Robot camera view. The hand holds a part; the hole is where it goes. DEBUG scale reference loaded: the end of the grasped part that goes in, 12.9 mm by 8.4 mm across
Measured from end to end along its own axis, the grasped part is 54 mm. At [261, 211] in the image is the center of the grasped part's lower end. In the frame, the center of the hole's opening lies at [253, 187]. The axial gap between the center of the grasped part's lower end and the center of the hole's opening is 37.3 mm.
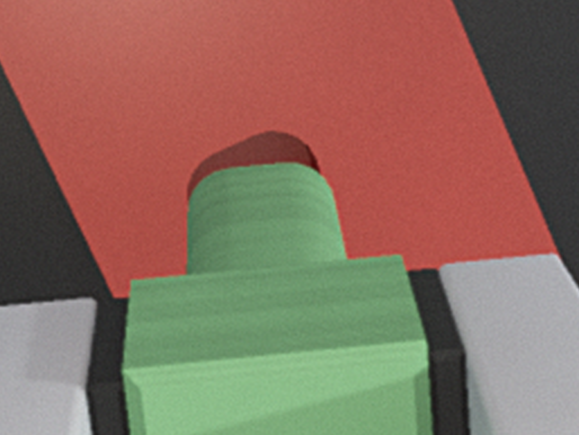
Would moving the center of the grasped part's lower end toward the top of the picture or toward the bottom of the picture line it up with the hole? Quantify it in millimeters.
Down, 4 mm

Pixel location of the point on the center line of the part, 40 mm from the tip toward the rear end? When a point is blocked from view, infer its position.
[279, 402]

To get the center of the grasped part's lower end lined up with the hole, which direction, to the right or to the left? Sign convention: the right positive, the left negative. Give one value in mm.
2

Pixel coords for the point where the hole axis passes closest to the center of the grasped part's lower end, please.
[285, 251]

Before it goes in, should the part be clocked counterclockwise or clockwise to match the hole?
counterclockwise

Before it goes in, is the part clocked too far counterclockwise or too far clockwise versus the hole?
clockwise

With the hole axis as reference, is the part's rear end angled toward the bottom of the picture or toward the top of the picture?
Down

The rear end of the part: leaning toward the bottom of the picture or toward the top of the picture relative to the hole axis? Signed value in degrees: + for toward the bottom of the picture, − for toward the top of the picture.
9

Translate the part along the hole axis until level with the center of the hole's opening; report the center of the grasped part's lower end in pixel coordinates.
[234, 154]

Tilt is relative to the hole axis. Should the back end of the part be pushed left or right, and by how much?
Right, 3°

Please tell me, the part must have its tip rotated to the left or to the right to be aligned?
To the left.

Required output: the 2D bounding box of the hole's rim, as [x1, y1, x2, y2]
[186, 131, 320, 243]
